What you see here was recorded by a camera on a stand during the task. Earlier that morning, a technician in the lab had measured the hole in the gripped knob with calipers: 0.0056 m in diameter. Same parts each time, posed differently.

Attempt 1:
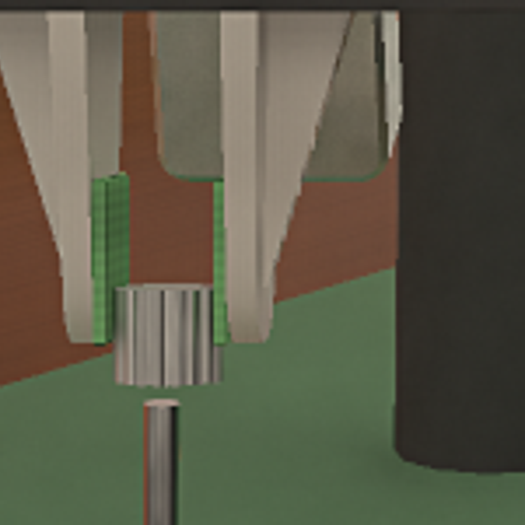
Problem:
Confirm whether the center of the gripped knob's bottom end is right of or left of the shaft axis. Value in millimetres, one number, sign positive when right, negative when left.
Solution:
1.0
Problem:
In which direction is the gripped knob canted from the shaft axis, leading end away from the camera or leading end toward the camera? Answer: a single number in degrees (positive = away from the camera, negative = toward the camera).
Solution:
-7
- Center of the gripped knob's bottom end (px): [168, 381]
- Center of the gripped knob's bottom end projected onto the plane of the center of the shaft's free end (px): [168, 405]
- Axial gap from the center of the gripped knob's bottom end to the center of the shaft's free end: 3.7 mm

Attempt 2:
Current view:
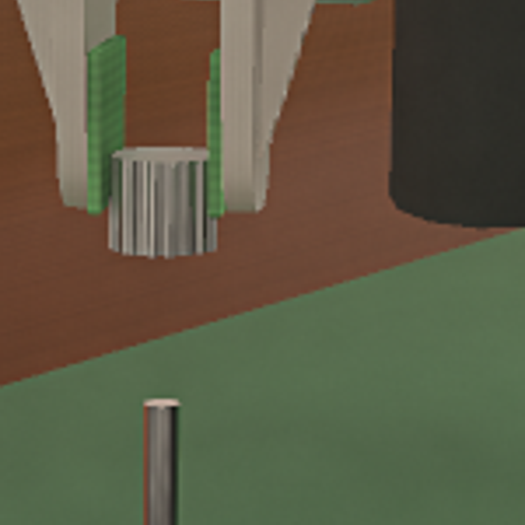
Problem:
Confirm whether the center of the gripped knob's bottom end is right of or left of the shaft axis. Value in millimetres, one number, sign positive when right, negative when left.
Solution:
0.0
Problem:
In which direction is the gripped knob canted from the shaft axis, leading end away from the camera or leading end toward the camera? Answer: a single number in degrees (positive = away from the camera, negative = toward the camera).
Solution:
0
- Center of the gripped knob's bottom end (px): [163, 247]
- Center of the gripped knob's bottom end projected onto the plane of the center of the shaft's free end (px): [162, 403]
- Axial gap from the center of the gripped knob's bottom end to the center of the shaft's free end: 23.5 mm

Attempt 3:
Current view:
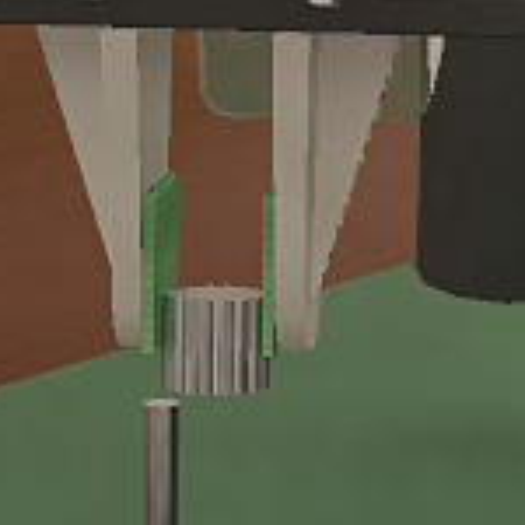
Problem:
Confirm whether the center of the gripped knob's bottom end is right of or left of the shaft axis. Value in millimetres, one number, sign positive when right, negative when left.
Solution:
7.9
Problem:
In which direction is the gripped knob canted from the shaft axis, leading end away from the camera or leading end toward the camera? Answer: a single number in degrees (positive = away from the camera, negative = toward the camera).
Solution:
-3
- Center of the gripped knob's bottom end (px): [216, 385]
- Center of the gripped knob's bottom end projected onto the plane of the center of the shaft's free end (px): [215, 399]
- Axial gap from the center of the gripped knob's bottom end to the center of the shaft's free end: 2.1 mm

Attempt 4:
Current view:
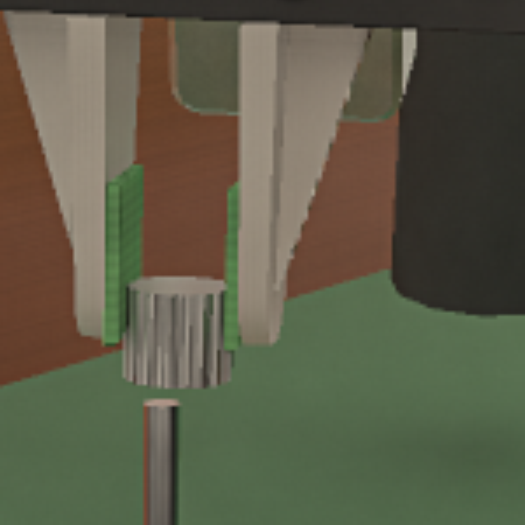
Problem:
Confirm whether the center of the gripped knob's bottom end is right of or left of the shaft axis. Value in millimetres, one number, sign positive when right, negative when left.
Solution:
2.3
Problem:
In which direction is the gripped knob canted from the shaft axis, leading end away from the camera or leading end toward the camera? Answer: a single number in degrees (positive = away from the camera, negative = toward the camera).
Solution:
0
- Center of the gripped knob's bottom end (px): [177, 377]
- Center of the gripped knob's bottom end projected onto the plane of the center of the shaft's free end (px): [177, 402]
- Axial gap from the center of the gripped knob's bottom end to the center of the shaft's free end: 3.7 mm

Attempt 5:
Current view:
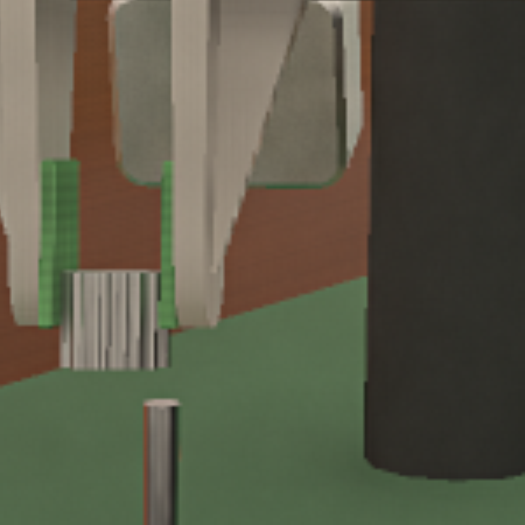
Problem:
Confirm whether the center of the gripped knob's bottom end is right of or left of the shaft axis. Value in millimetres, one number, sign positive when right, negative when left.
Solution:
-6.8
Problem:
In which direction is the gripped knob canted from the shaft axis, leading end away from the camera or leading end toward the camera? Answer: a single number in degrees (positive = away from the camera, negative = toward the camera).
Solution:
-9
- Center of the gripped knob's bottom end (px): [115, 366]
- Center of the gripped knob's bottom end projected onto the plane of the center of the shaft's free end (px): [115, 410]
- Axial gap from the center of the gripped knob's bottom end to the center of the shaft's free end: 6.7 mm

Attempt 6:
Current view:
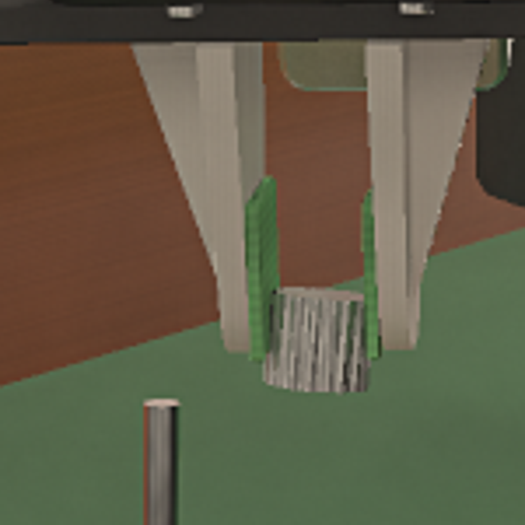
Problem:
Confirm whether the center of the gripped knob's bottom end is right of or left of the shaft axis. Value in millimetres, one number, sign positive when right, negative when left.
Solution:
22.8
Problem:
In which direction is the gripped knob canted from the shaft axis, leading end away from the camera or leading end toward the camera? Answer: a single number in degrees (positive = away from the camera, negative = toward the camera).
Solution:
-5
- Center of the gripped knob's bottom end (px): [315, 385]
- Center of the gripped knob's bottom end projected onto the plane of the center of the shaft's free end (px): [315, 391]
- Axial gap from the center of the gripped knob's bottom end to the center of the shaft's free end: 1.0 mm

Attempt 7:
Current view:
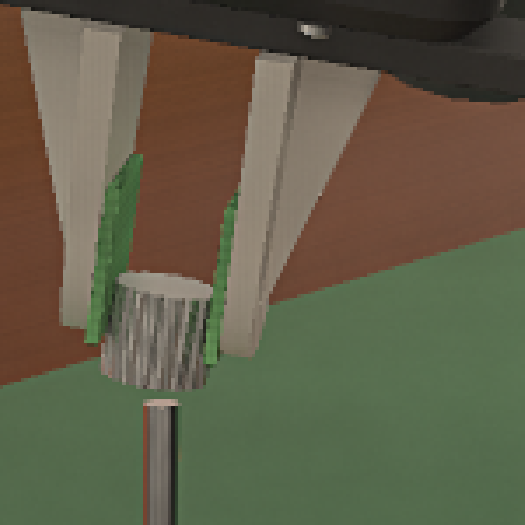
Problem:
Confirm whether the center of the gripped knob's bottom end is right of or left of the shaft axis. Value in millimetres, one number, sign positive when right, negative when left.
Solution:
-1.3
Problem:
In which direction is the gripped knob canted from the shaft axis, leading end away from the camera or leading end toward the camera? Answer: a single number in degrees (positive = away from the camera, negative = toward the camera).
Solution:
2
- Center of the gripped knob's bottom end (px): [153, 376]
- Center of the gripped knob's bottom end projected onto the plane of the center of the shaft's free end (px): [153, 404]
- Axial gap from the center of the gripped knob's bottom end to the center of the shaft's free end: 4.2 mm

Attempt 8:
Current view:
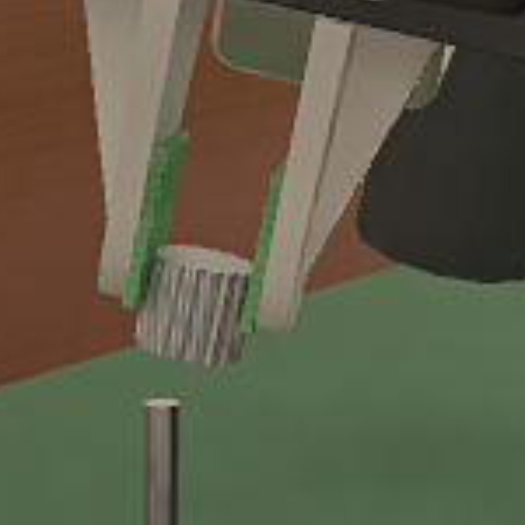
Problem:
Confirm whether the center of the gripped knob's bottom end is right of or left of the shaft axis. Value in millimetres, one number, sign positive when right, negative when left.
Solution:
3.6
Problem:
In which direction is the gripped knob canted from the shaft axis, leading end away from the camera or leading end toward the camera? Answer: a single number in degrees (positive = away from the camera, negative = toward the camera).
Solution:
2
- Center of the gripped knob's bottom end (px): [187, 349]
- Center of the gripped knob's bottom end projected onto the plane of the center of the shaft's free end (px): [186, 401]
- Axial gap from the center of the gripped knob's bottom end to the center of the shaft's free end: 8.0 mm
